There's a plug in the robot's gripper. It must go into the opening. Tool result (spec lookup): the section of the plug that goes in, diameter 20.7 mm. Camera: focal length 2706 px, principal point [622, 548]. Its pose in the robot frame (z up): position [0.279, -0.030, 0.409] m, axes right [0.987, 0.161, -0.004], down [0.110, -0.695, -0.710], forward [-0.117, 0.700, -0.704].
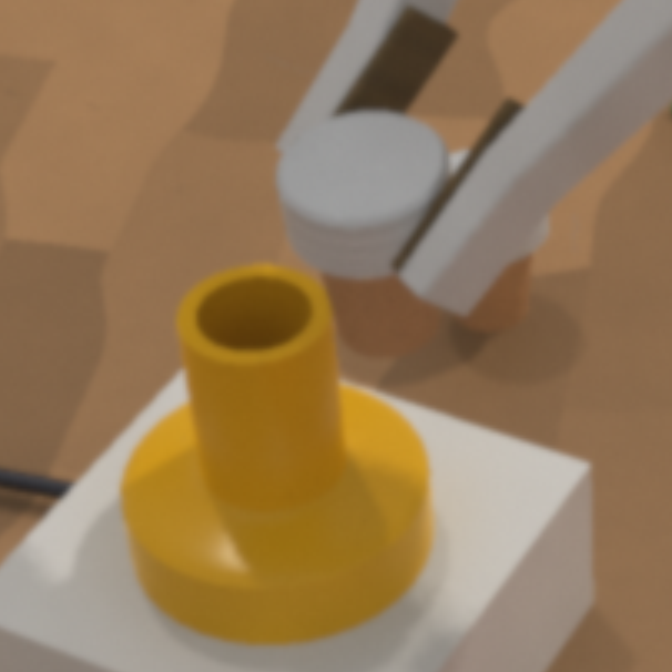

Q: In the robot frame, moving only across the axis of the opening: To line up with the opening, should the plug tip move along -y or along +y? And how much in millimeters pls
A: +y, 7 mm

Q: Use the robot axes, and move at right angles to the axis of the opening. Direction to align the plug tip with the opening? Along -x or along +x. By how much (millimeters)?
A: -x, 27 mm

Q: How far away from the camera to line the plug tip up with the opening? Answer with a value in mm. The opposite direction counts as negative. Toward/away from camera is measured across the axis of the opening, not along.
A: 14

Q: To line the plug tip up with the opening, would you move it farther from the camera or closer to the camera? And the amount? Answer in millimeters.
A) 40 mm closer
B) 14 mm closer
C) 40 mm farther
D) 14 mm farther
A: D

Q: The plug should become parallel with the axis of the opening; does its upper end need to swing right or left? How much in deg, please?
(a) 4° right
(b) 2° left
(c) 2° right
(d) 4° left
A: a

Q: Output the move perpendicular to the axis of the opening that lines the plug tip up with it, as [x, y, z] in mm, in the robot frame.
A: [-26.9, 6.6, 0.0]

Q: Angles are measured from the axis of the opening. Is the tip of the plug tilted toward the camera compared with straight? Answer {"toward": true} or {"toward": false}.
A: {"toward": false}

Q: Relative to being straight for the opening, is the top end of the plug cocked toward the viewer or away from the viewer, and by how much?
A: Toward the viewer, 3°

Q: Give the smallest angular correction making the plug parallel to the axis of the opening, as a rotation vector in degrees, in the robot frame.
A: [-4, 2, 0]

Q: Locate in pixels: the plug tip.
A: [389, 322]

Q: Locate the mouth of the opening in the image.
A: [254, 313]

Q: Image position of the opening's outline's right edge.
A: [312, 307]

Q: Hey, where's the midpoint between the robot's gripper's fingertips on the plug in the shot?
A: [368, 229]

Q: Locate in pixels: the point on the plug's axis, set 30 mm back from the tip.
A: [367, 192]

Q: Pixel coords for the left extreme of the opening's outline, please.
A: [195, 319]

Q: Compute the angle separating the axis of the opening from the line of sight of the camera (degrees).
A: 51°

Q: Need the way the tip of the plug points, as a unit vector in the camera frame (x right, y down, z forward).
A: [0.06, 0.66, 0.75]

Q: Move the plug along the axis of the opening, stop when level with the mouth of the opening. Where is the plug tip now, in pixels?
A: [391, 352]
